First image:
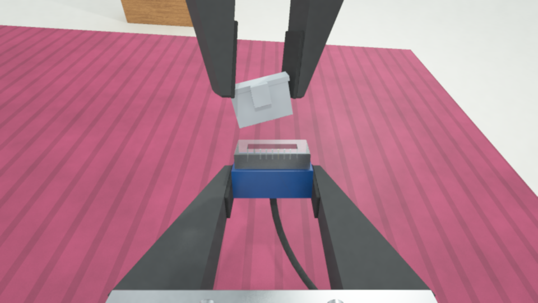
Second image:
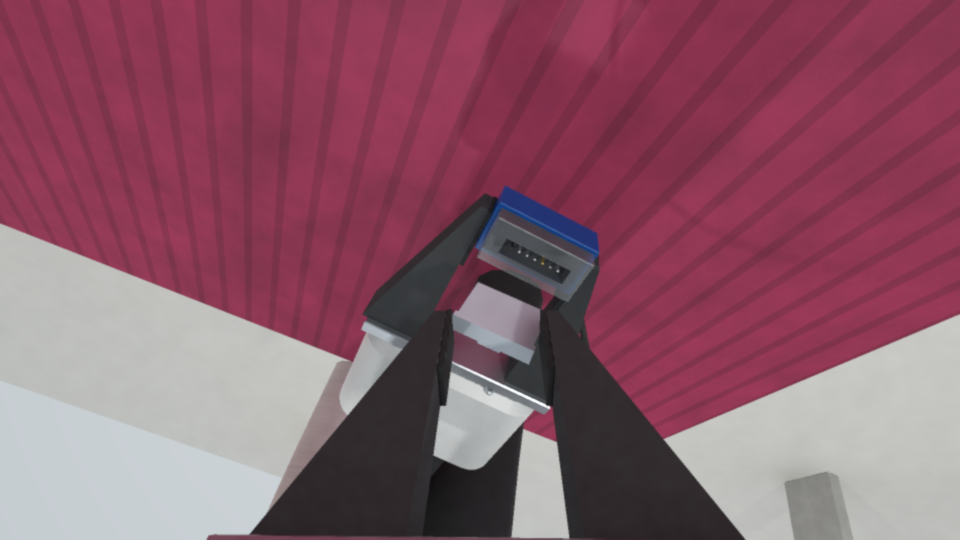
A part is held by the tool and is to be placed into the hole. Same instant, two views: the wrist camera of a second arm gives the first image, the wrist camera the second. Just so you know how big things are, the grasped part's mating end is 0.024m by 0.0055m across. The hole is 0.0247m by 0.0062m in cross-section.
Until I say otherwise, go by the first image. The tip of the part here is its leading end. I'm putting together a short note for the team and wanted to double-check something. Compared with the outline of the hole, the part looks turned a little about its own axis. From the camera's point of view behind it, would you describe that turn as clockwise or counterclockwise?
Counterclockwise
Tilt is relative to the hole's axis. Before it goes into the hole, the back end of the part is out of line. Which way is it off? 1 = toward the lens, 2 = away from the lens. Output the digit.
1
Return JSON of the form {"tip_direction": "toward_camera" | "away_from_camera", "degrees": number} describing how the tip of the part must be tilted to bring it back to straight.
{"tip_direction": "toward_camera", "degrees": 9.9}
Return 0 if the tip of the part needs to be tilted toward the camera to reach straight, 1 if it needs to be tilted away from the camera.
0
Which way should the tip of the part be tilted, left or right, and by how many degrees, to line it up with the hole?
Left, 10.2 degrees
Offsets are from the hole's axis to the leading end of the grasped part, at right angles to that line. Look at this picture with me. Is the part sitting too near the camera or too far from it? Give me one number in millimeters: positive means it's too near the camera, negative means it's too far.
+7.9 mm
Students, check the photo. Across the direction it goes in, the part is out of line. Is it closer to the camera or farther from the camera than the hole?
Closer
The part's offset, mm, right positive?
-3.2 mm
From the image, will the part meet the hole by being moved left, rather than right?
No
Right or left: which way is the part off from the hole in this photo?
It's off to the left.
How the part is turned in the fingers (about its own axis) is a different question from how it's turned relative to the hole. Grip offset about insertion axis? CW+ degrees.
+13.8°
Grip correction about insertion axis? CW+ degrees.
-13.8°
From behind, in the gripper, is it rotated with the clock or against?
with
